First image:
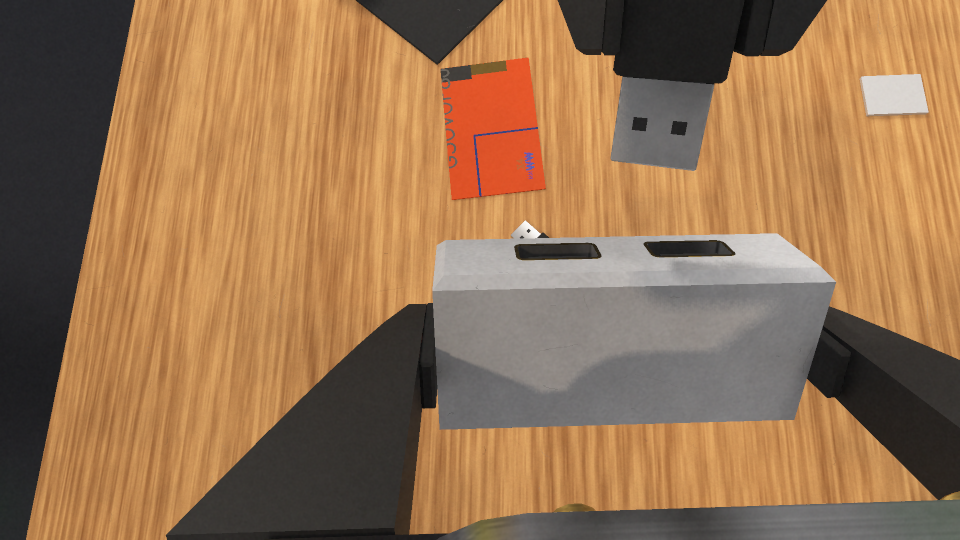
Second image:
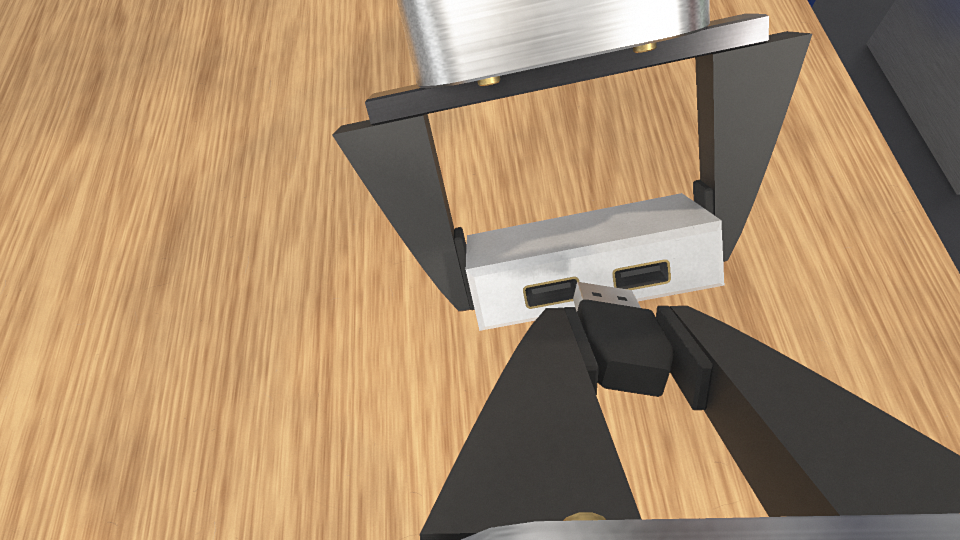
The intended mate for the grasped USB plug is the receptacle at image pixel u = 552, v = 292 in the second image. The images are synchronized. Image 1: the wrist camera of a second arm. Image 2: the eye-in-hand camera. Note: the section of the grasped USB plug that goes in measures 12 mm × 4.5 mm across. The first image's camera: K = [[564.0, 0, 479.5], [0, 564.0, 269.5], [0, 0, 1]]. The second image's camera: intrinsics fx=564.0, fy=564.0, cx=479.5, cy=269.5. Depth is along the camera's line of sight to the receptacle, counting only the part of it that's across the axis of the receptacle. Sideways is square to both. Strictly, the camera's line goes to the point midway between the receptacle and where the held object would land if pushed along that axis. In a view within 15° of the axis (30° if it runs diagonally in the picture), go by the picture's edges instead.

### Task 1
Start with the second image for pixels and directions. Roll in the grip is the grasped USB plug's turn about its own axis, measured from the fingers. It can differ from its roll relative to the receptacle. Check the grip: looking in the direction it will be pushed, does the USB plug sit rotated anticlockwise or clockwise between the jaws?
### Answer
It sits rotated clockwise between the jaws.

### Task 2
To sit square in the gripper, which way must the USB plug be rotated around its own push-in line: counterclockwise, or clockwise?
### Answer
It must be rotated counterclockwise, by 10 degrees.

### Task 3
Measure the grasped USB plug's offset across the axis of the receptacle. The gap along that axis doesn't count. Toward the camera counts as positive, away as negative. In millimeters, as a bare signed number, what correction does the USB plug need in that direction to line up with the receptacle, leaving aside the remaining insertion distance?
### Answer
-3

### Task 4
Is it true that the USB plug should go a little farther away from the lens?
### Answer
Yes

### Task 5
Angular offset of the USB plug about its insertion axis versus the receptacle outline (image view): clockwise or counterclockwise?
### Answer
clockwise

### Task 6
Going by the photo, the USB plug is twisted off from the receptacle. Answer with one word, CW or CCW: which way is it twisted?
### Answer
CW

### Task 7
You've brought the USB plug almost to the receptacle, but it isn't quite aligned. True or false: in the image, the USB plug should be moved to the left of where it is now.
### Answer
True

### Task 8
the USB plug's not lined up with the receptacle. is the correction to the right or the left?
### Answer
to the left

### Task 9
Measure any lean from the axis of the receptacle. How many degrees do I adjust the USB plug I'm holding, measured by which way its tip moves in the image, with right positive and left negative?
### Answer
-3°

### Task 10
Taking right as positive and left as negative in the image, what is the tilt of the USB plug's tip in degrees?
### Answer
3°

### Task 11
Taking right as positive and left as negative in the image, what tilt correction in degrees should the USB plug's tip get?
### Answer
-3°
